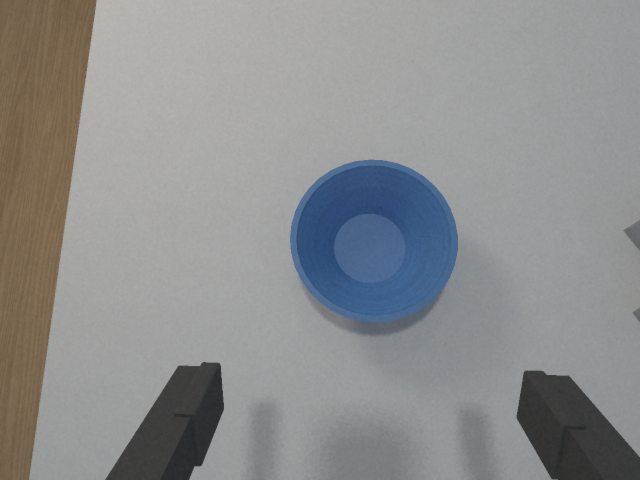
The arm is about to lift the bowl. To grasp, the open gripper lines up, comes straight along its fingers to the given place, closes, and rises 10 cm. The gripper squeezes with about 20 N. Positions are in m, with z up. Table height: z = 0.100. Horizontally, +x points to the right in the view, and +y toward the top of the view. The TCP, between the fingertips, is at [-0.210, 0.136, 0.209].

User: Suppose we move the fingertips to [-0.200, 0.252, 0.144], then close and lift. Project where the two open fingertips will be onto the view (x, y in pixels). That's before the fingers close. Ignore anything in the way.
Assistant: [284, 147] and [462, 147]

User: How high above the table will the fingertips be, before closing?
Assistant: 0.044 m

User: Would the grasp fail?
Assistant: Yes.

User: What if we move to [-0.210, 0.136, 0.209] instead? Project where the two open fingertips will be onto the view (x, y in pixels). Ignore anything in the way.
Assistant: [221, 386] and [517, 394]

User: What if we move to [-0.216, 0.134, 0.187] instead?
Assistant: [221, 384] and [475, 391]

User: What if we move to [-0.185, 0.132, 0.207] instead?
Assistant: [297, 399] and [595, 408]

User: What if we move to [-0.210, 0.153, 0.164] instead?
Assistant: [252, 333] and [471, 338]
